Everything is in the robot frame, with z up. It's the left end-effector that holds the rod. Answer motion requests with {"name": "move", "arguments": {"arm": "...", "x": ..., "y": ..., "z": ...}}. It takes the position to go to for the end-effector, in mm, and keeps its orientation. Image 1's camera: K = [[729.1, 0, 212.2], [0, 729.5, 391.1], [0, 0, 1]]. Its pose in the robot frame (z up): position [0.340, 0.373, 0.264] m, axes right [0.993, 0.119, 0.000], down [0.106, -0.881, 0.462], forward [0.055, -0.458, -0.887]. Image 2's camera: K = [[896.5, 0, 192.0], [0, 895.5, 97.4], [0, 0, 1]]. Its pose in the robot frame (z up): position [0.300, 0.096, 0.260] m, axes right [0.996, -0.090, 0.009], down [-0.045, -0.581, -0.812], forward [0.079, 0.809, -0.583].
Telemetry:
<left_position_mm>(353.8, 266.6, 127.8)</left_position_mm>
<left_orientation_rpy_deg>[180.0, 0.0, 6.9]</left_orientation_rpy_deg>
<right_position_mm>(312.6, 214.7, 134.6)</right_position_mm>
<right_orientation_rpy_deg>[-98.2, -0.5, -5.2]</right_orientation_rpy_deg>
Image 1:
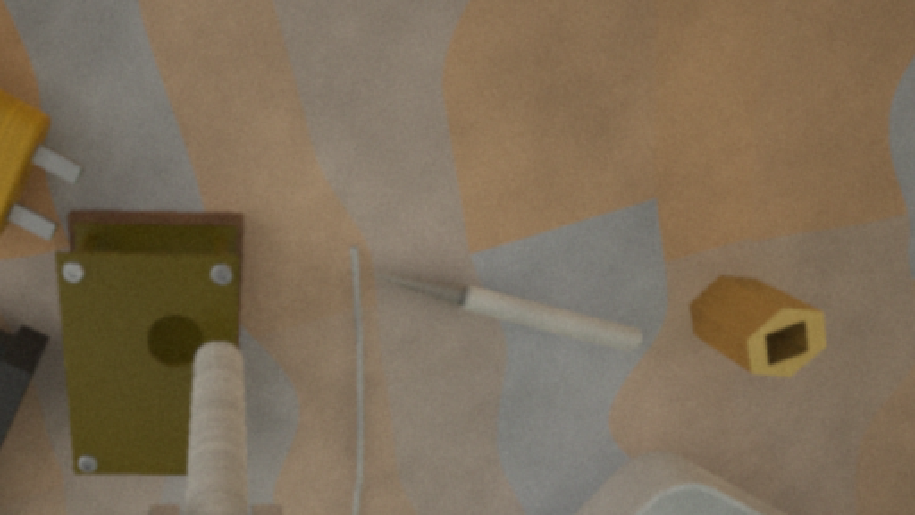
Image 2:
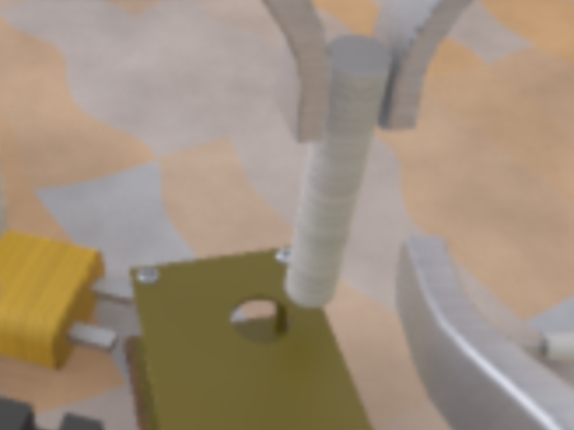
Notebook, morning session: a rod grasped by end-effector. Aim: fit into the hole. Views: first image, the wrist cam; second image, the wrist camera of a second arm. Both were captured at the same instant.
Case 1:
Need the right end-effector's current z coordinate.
134.6
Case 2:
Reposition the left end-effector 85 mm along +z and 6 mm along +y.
{"name": "move", "arguments": {"arm": "left", "x": 353.8, "y": 272.6, "z": 212.8}}
